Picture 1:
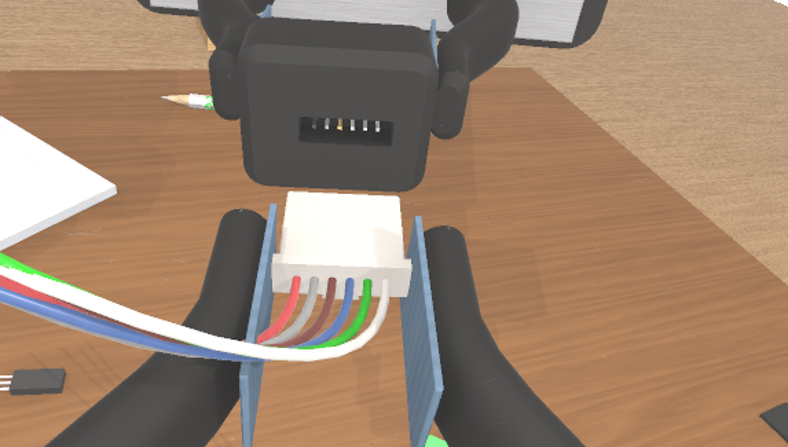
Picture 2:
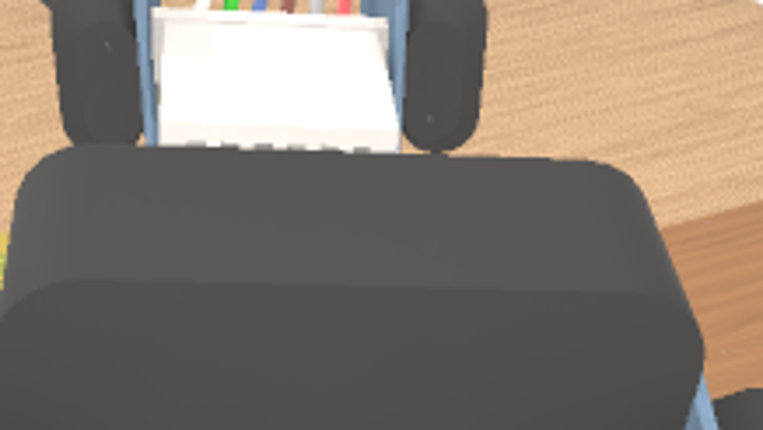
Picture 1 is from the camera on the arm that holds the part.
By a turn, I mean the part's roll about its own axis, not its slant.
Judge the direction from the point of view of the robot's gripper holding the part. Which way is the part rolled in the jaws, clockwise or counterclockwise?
Counterclockwise
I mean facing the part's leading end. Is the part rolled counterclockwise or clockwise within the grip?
Clockwise
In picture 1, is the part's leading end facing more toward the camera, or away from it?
Away
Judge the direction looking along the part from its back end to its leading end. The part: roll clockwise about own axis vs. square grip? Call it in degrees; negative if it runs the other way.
-2.8
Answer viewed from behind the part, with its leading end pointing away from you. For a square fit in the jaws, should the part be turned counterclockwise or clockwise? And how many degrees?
2.8° clockwise
